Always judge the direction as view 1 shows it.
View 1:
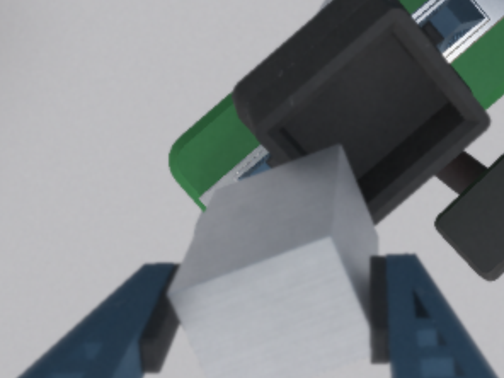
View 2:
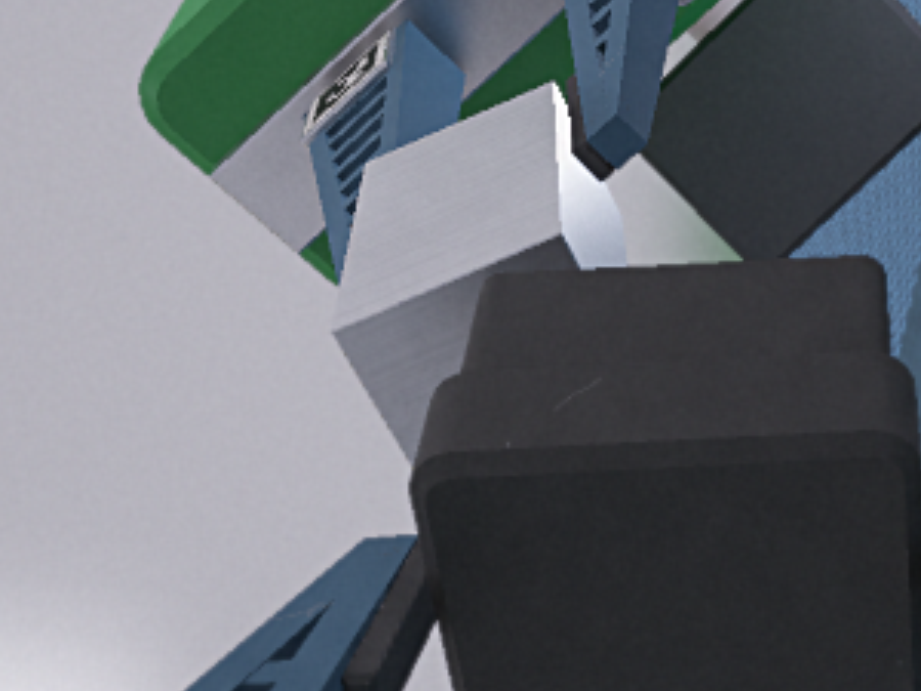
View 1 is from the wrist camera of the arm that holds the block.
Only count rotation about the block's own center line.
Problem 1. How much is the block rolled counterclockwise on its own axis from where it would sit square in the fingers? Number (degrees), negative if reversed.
19
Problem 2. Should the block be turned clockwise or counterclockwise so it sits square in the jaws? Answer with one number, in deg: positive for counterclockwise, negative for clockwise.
-19
